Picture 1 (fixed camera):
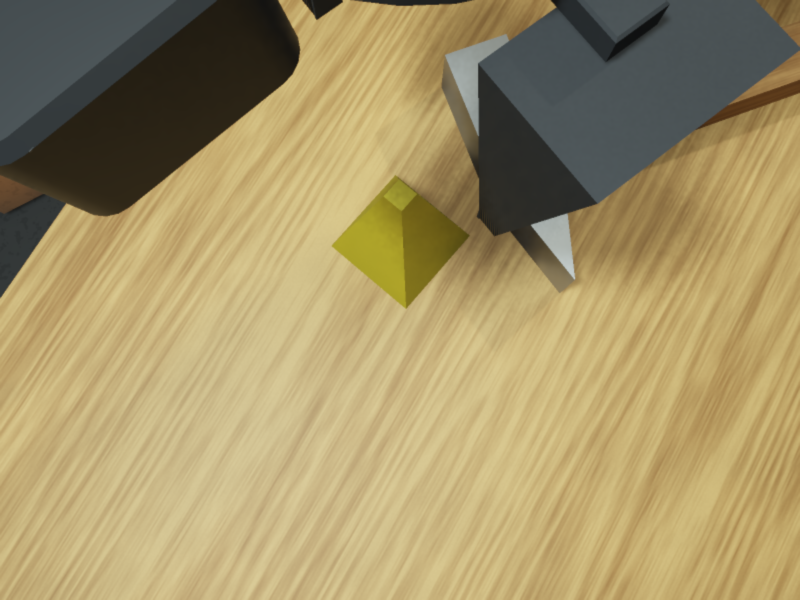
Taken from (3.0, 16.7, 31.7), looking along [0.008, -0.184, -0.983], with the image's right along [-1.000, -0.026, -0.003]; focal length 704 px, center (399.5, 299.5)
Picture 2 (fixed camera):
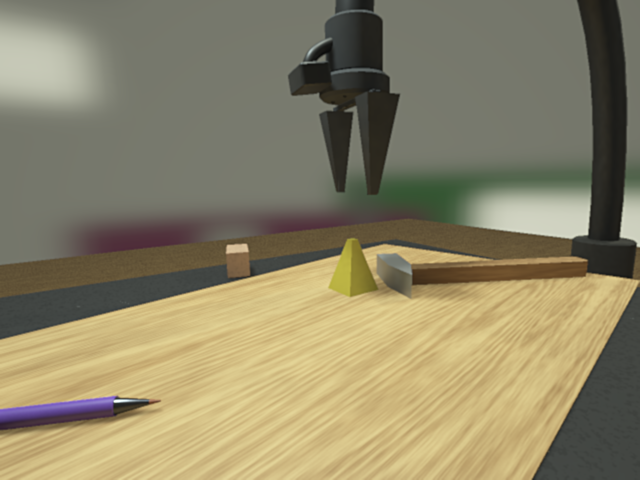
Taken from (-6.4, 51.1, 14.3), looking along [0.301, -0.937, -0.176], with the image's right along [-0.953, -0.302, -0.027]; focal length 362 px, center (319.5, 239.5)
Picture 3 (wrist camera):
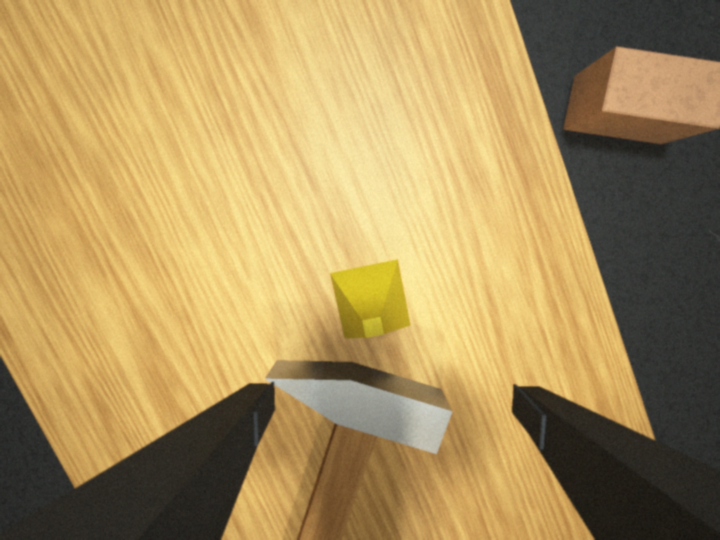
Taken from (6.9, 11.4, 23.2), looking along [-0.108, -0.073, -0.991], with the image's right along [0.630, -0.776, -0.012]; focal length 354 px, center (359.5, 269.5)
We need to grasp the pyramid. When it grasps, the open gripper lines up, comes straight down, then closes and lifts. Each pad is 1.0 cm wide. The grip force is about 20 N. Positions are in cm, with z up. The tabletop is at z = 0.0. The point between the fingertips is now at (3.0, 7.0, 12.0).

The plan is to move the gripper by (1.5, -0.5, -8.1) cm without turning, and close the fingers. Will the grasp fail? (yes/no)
no

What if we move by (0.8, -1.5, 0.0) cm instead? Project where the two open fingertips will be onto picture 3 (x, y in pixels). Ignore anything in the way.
(325, 404) and (562, 407)

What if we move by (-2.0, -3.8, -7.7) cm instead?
(341, 396) and (482, 398)

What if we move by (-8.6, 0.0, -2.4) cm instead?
(167, 515) and (351, 518)

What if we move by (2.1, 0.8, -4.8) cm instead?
(315, 302) and (487, 303)

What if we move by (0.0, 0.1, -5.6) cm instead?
(302, 339) and (463, 340)

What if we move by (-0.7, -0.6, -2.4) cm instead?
(291, 388) and (488, 390)

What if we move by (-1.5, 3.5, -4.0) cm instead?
(215, 328) and (392, 330)

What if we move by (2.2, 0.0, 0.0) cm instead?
(315, 346) and (557, 348)
